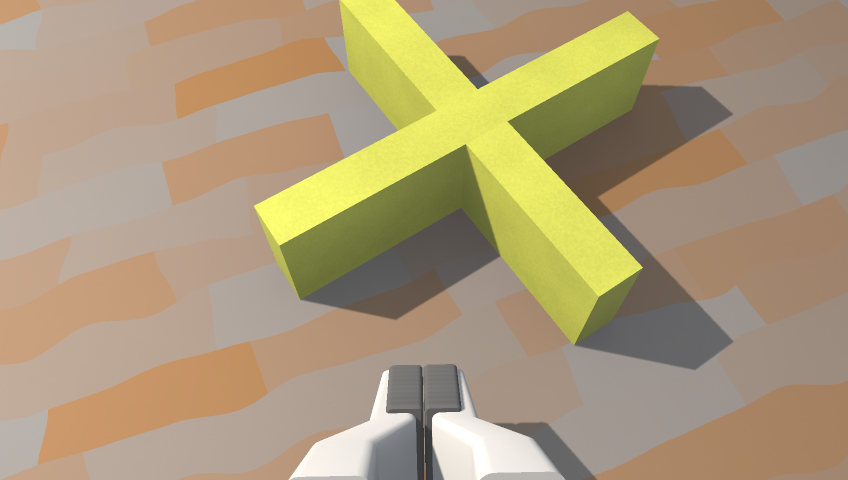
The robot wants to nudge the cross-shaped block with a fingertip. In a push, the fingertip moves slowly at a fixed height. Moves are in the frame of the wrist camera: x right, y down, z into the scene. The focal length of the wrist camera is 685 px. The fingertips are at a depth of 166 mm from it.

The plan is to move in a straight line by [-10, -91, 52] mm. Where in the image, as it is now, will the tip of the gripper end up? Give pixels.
[392, 79]

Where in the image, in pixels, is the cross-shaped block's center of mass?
[468, 151]

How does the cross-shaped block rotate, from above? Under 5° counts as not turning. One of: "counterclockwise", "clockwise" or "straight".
clockwise

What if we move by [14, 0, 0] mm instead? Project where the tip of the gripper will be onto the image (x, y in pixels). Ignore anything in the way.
[479, 406]

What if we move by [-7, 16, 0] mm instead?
[395, 470]
